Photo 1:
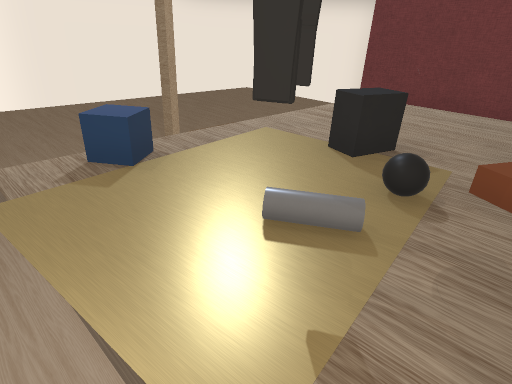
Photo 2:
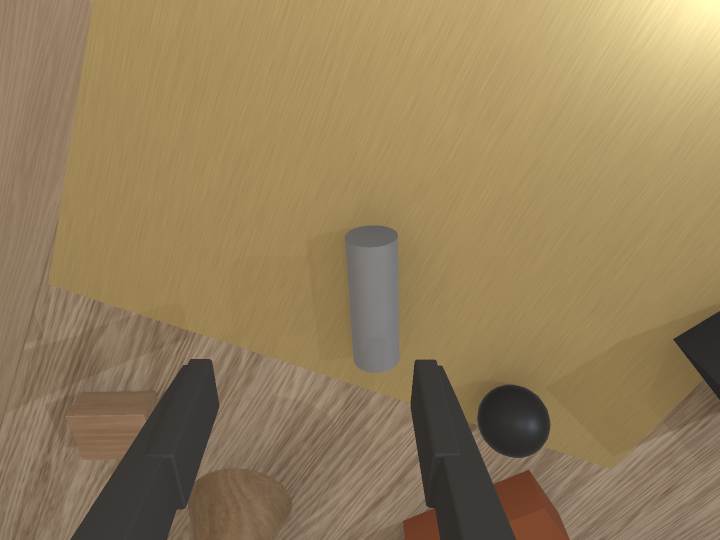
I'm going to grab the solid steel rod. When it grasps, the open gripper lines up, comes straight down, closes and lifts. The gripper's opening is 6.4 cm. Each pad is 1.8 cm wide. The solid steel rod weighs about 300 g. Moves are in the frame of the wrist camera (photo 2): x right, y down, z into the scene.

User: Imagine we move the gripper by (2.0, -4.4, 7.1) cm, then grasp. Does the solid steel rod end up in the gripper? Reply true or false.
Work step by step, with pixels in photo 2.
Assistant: Open fingertips: (303, 255) and (437, 256)
Their height above the table: 2.0 cm
Way in: clear.
The fingers overlap it by 0.6 cm from their tips.
They meet a corner or a slope.
That's too steep for friction to hold.
Answer: false

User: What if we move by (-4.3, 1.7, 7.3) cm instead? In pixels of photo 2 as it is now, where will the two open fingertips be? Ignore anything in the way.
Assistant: (174, 382) and (307, 383)

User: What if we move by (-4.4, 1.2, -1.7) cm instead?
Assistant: (45, 440) and (268, 440)

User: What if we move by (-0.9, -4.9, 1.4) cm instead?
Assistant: (202, 236) and (382, 237)
